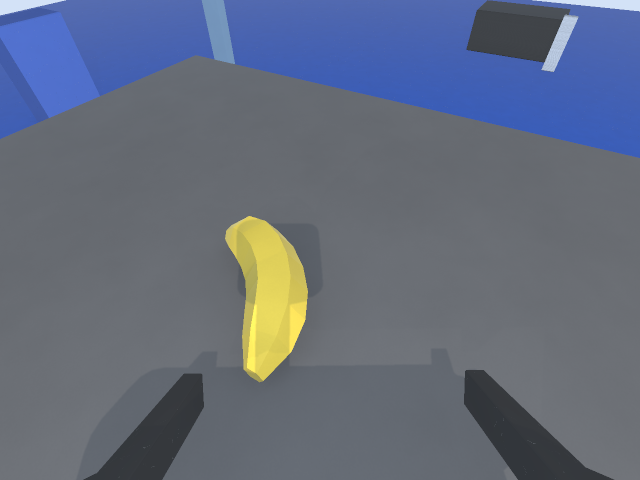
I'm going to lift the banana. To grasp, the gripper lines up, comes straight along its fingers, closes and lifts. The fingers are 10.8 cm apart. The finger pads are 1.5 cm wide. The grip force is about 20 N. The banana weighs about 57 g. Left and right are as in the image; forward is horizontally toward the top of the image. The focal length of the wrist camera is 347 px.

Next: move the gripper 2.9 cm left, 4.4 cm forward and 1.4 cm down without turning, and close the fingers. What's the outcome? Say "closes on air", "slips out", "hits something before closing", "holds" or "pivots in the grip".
holds

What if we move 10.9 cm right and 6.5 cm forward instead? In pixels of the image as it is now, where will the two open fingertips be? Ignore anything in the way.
[431, 267] and [632, 264]

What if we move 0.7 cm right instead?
[221, 390] and [482, 387]

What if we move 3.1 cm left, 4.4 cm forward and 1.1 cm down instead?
[168, 314] and [374, 311]
